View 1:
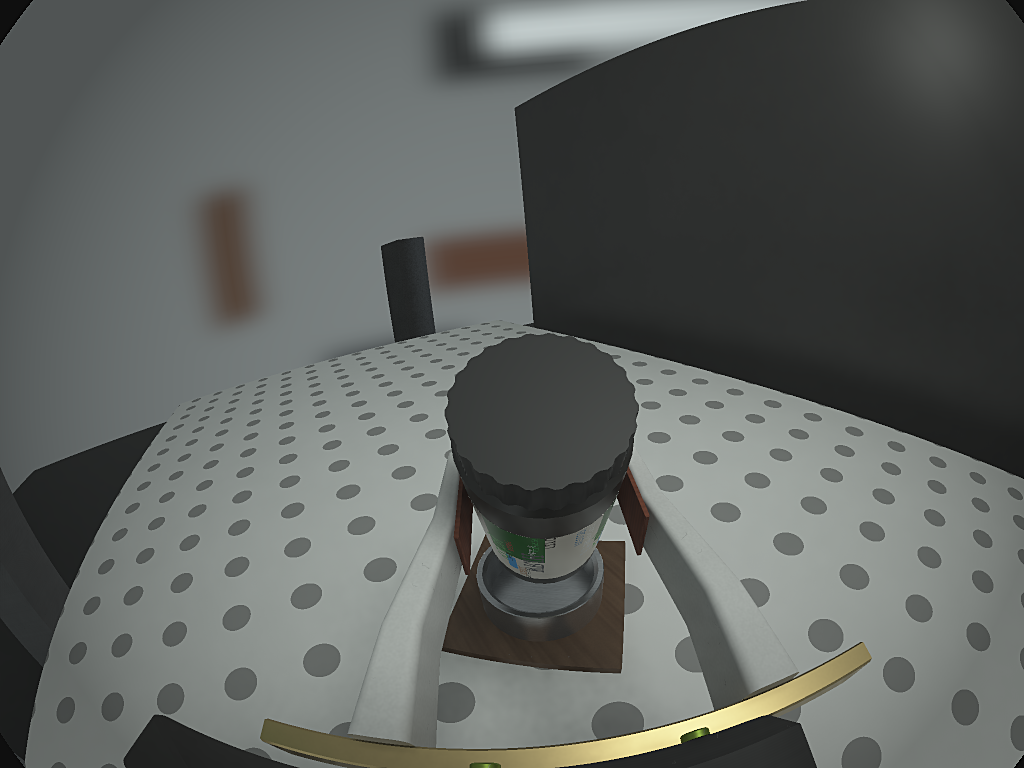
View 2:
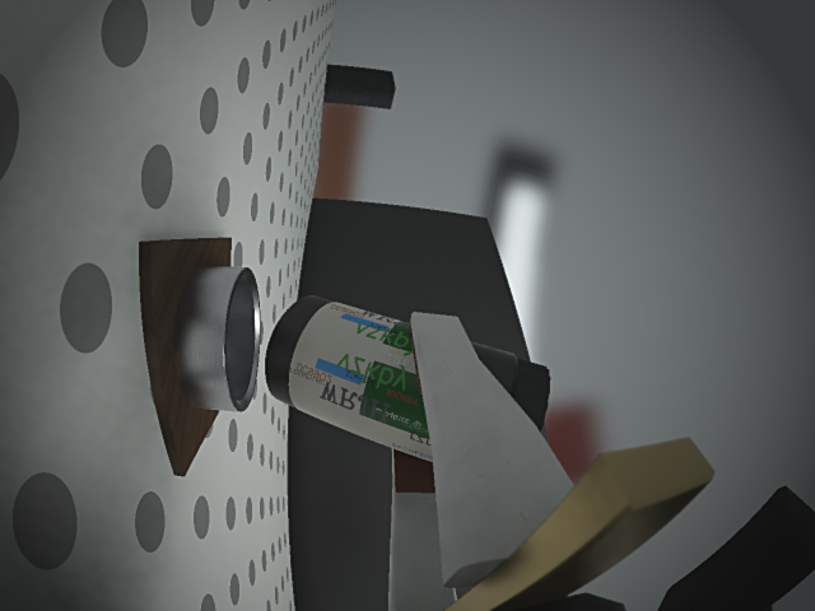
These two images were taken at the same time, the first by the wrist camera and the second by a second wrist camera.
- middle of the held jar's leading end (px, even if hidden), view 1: (543, 533)
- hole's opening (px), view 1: (539, 567)
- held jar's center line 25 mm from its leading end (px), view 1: (543, 515)
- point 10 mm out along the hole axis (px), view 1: (538, 554)
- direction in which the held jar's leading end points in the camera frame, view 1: [0.06, 0.63, 0.77]
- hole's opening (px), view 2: (246, 339)
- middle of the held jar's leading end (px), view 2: (296, 348)
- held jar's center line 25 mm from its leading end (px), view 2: (344, 365)
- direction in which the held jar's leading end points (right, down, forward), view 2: [-0.93, -0.27, 0.24]
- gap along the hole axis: 23.8 mm
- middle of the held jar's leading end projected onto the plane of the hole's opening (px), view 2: (246, 345)
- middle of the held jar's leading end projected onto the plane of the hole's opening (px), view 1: (546, 566)
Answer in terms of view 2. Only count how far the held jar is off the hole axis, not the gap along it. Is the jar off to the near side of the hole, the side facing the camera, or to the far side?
far
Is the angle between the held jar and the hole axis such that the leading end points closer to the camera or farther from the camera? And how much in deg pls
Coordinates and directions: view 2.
26 degrees farther
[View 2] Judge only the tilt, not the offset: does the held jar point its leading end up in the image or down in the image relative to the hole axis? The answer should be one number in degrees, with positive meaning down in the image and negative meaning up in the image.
-16
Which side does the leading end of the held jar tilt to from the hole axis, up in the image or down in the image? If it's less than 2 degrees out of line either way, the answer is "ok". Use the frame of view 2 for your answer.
up
